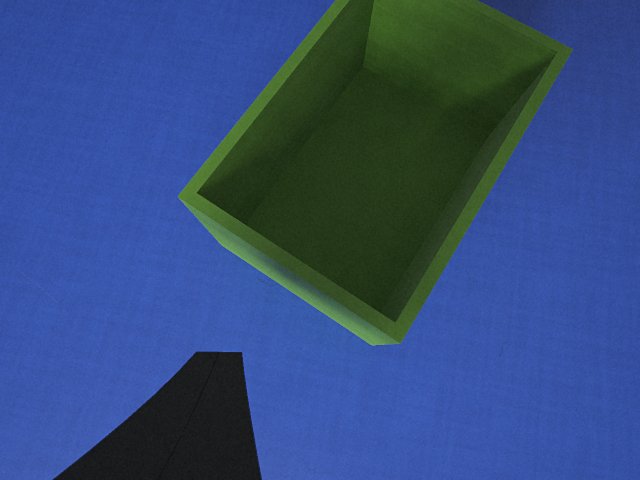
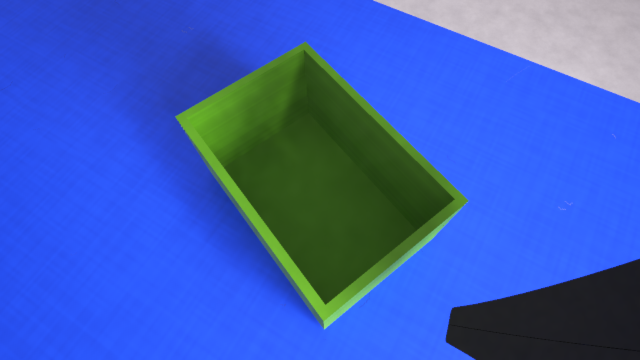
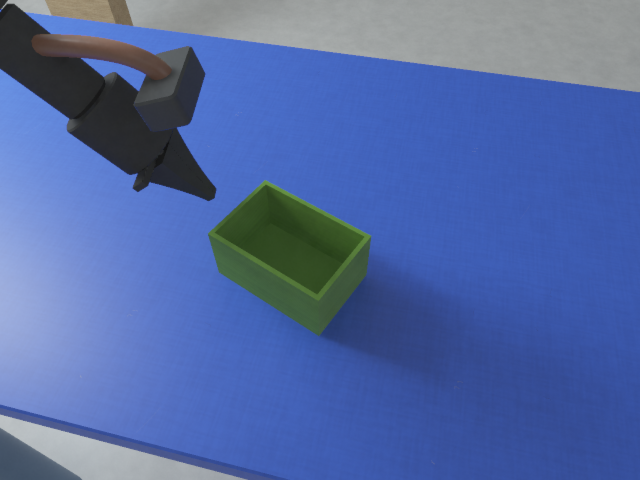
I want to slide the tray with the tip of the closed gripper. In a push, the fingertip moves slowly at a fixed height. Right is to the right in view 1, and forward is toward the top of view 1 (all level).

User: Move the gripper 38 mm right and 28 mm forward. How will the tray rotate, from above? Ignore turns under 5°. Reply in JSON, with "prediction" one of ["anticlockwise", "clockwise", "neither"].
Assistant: {"prediction": "anticlockwise"}

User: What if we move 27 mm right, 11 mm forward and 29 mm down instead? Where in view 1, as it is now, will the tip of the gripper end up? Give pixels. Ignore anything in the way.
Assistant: (316, 324)

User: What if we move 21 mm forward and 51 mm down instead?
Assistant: (251, 304)
